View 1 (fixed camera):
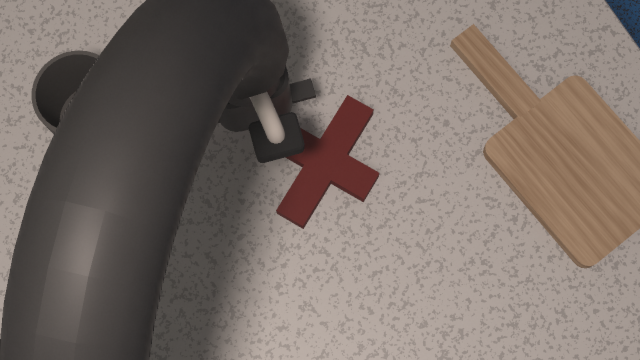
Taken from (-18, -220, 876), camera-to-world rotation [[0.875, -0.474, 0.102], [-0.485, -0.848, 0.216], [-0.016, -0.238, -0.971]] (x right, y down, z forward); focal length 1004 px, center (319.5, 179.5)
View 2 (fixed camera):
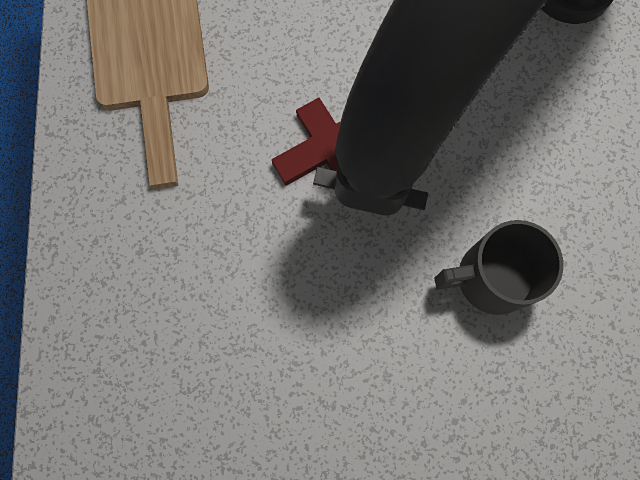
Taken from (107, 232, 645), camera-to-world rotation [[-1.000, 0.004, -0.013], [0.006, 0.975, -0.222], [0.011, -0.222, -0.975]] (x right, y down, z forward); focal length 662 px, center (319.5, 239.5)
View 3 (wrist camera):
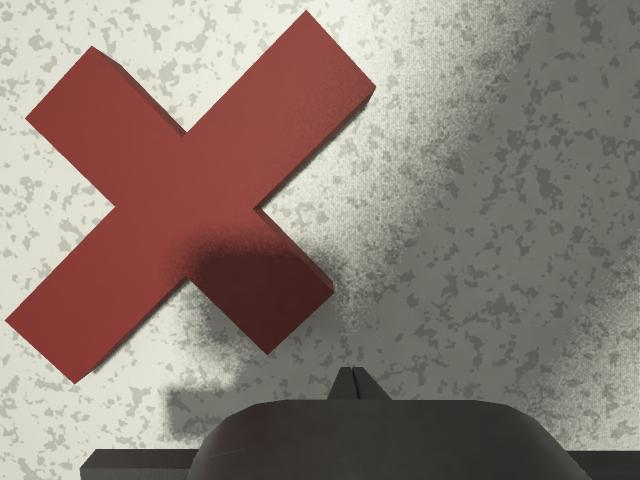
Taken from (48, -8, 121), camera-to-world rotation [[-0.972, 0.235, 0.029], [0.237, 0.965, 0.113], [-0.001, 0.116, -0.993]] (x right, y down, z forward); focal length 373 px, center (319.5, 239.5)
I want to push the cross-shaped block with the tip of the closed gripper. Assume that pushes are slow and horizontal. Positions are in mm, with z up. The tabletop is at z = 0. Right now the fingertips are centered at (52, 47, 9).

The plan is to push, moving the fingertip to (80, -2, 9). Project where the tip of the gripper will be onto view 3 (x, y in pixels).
(222, 241)

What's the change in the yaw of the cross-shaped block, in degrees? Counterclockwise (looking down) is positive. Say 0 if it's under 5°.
0
